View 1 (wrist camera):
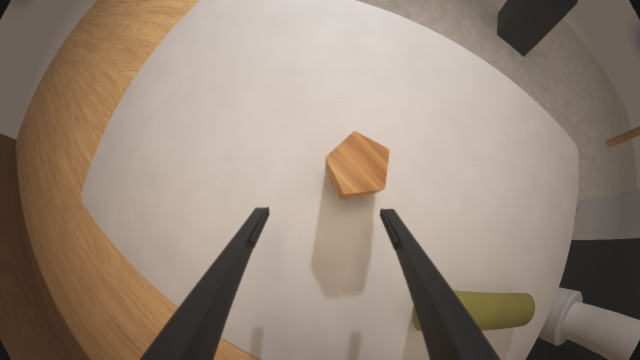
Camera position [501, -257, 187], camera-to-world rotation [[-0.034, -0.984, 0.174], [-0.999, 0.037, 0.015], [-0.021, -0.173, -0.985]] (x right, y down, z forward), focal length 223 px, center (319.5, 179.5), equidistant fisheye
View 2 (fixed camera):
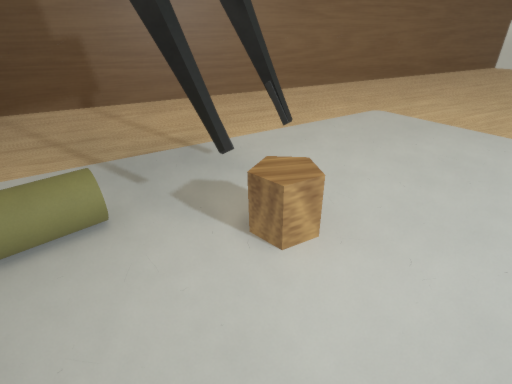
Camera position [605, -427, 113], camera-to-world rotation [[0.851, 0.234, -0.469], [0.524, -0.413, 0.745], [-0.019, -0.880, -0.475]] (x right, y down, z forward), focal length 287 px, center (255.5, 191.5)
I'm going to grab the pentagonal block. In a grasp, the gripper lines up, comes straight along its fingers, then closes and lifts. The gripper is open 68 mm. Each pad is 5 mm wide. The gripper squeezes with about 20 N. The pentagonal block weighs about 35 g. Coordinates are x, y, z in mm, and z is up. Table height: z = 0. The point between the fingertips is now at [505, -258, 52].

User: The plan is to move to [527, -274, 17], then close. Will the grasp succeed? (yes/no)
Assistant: yes

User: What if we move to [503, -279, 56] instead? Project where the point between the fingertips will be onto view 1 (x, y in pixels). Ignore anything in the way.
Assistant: [361, 213]

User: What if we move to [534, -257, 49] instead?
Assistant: [321, 166]
